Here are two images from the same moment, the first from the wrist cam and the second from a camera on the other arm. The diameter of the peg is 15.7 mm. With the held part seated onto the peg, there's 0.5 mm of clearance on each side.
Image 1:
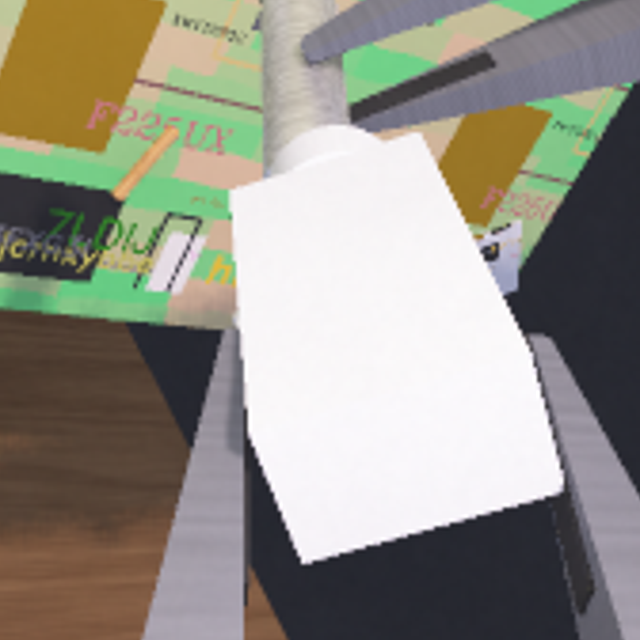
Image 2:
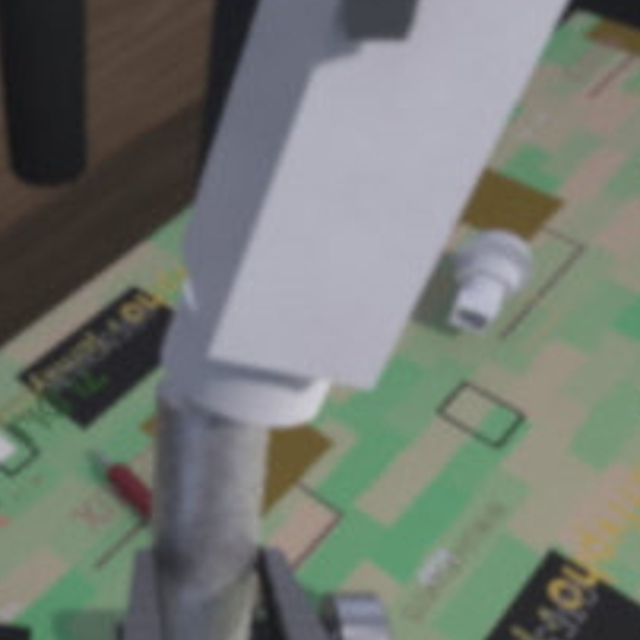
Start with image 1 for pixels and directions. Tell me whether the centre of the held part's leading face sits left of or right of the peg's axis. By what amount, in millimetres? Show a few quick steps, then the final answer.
Leading end at (332, 184), peg at (309, 185)
Gap along the axis ≈ 4.0 mm
Pushed straight on, it lands at (331, 169)
Its miss has a component of 22.8 px right
Scale that way ≈ 6.04 px/mm
Offset = 22.8 / 6.04 = 3.8 mm
Answer: right, 3.8 mm
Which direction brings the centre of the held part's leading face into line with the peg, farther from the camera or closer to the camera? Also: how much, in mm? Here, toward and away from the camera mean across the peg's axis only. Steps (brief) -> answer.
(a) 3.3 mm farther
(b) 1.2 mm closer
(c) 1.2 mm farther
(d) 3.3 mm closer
Image 1: leading end at (332, 184), peg at (309, 185)
Image 2: leading end at (239, 378), peg at (213, 390)
Let g be the gap along the axis, d the offset away from image 1's camera, and s the offset to the right in image 1
s ≈ 3.8 mm
In image 1 it looks 0.1 mm out along the axis: 0.66 g + 0.75 d - 0.01 s = 0.1
In image 2 it looks 1.9 mm out along the axis: 0.9 g + 0.01 d - 0.44 s = 1.9
Solving: g = 4.0 mm, d = -3.3 mm
Answer: a
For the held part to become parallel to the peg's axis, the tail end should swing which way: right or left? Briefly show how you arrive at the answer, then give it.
Leading end at (332, 184)
50 mm back along its center line: (384, 367)
If it were straight, that would be at (356, 445)
The difference has a component of 32.1 px right
At about 8.19 px/mm, that's 32.1 / 8.19 = 3.9 mm
Its tail end leans asin(3.9 / 50) = 4° that way, so its leading end points left
Answer: left
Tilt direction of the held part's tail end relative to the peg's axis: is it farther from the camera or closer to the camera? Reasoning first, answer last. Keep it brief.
If it were straight, the held part would be seen about 41° from end-on
It's seen about 27° from end-on
Its tail end leans 41 - 27 = 14° closer to the camera, so its leading end points farther from the camera
Answer: closer
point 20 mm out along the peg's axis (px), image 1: (315, 271)
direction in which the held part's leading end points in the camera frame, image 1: [-0.04, -0.41, 0.91]
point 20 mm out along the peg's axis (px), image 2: (222, 250)
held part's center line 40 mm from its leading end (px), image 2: (361, 73)
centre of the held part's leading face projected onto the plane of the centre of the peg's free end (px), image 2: (236, 405)
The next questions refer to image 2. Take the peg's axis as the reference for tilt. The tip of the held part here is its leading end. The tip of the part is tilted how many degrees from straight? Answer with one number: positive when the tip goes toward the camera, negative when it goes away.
-5°
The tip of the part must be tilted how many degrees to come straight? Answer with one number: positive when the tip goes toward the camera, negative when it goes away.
+5°
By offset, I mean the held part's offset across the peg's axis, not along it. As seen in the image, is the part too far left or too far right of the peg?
Too far right
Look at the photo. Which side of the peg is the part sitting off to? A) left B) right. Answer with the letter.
B
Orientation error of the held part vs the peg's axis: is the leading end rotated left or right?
left
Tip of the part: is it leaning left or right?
Left.
